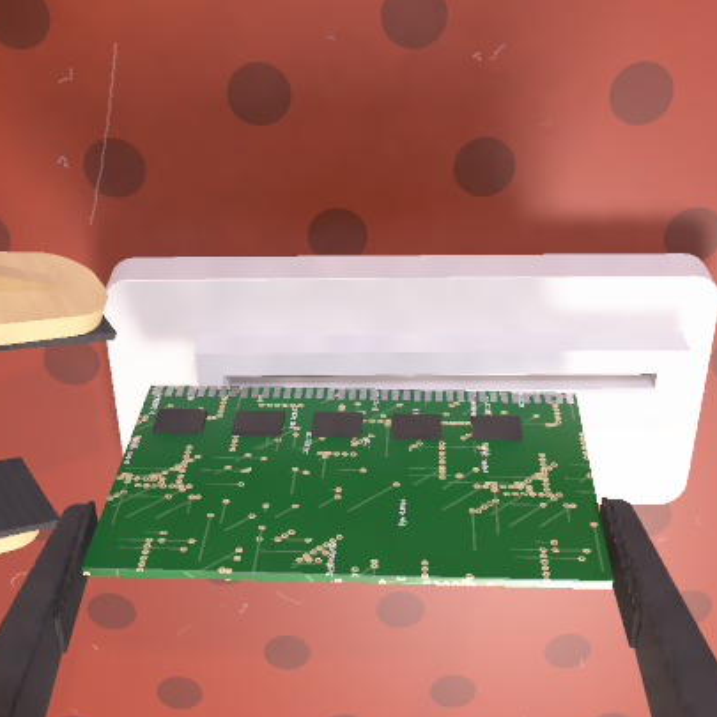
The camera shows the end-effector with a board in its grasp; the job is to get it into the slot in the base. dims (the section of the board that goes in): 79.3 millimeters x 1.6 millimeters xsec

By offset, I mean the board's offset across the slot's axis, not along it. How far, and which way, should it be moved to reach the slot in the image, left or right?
15.1 mm right
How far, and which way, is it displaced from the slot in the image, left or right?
15.1 mm left
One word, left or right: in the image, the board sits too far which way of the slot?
left
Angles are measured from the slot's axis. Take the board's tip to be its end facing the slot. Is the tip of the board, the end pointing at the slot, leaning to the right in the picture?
Yes
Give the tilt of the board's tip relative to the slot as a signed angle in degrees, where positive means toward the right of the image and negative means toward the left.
+3.0°
